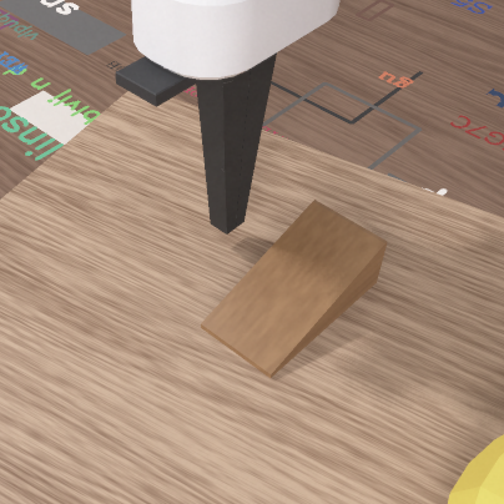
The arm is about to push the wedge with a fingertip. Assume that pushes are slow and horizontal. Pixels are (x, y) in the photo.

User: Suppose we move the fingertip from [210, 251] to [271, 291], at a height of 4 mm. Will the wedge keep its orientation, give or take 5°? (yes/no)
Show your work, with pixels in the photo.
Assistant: In the photo, it goes mostly right.
The center of mass is at [307, 278]. Projected to the push's height, it's at [306, 286].
The push's line passes below the center of mass.
Pushing right, below the center of mass, turns it counterclockwise.
Answer: no
